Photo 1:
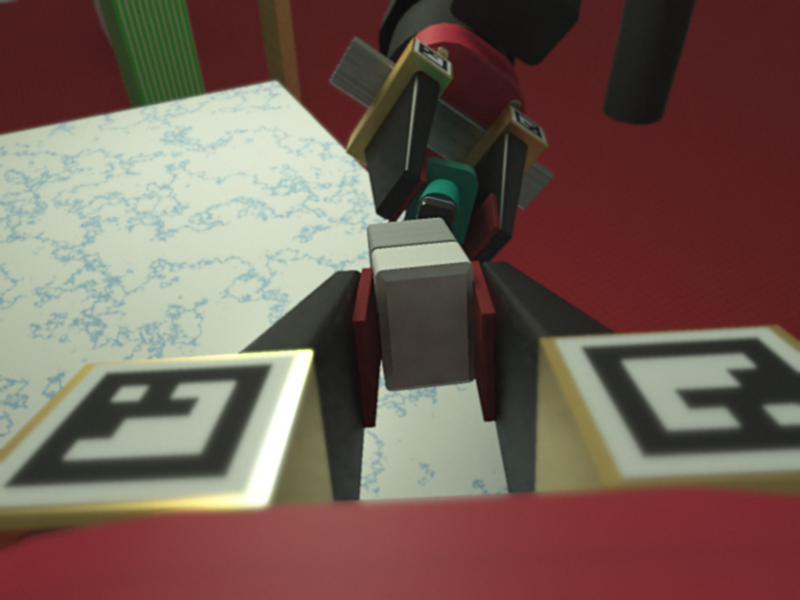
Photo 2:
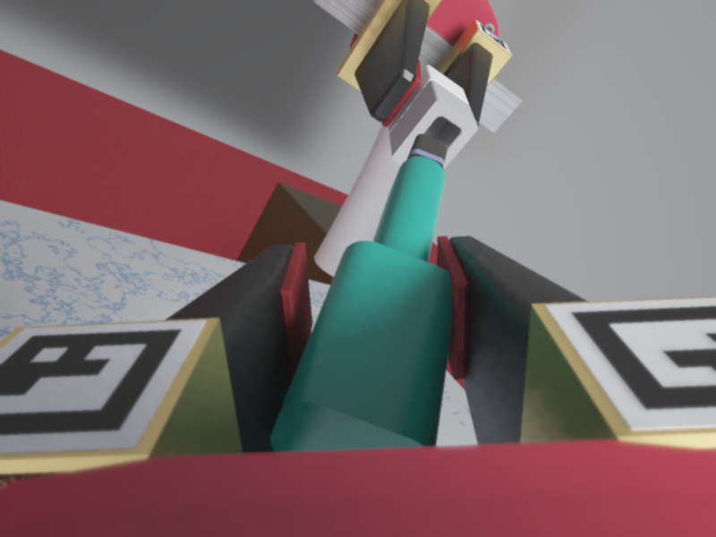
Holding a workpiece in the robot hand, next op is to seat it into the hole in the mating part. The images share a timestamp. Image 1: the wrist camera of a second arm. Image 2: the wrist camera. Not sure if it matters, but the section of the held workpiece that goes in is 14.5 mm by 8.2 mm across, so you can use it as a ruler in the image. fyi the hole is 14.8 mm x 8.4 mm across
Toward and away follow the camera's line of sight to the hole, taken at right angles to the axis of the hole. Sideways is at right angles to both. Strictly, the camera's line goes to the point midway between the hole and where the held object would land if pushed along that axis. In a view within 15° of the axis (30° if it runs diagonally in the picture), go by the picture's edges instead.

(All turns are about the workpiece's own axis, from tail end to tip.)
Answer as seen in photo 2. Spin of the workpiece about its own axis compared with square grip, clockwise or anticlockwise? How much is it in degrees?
Clockwise, 20°

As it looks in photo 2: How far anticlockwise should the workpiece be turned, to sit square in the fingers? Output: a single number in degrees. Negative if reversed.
20
